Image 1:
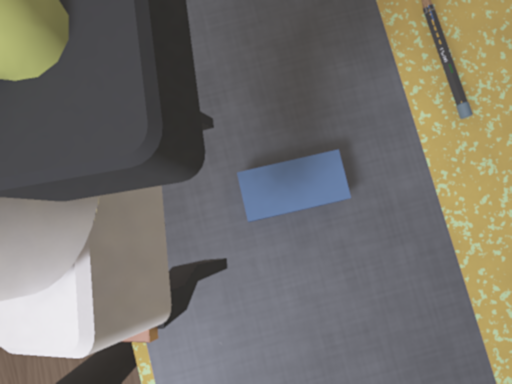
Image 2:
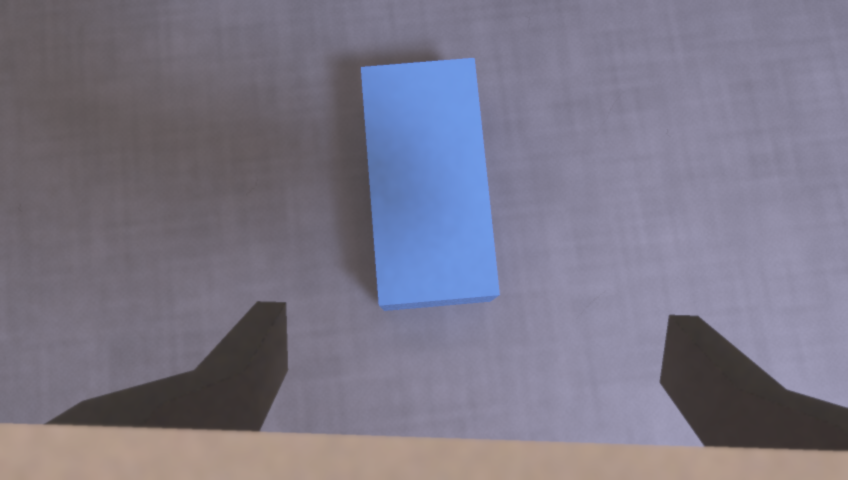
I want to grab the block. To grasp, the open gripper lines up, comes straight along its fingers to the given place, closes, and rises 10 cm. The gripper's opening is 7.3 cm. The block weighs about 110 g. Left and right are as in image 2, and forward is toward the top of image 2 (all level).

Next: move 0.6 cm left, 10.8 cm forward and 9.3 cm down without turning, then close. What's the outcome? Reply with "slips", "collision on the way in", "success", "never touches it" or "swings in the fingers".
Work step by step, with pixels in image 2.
Open fingertips: (332, 39) and (534, 45)
Their height above the table: 3.8 cm
Way in: clear.
Between the pads: nothing. They close 0.3 cm short of it.
Answer: never touches it

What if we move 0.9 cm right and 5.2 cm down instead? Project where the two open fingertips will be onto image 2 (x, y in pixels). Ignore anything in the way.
(359, 339) and (627, 348)

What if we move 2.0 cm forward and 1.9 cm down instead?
(307, 249) and (628, 259)

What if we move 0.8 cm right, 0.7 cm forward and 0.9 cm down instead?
(337, 304) and (686, 315)

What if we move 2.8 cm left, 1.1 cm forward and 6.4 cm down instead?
(238, 303) and (486, 311)

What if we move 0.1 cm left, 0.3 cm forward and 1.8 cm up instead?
(261, 313) and (697, 328)

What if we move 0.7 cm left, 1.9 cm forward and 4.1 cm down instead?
(294, 264) and (574, 273)

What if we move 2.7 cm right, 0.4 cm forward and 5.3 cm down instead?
(426, 324) and (692, 332)

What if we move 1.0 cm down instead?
(297, 337) and (646, 349)
